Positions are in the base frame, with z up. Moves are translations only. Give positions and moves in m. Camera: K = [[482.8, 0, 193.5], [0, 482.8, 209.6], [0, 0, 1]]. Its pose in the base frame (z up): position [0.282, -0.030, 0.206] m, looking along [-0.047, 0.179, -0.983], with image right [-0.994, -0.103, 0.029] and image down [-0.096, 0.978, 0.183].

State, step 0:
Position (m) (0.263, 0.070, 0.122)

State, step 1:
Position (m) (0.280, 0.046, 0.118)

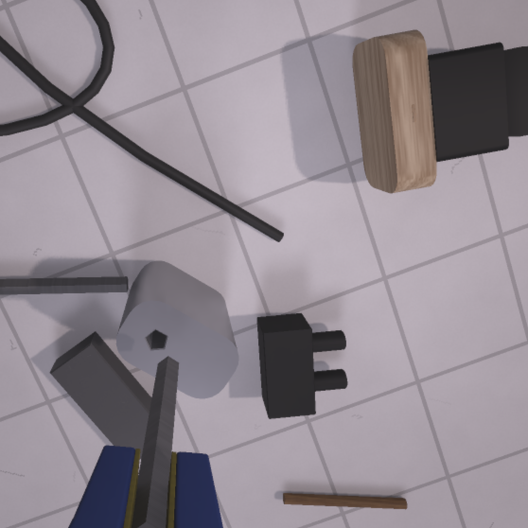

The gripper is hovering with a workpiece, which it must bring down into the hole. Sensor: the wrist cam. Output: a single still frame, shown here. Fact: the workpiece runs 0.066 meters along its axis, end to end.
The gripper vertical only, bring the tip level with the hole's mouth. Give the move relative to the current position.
(0.000, 0.000, -0.016)
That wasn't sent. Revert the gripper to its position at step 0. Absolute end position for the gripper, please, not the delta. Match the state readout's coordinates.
(0.263, 0.070, 0.122)
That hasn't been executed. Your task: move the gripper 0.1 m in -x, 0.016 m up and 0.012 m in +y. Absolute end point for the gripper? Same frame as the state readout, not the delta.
(0.180, 0.058, 0.134)
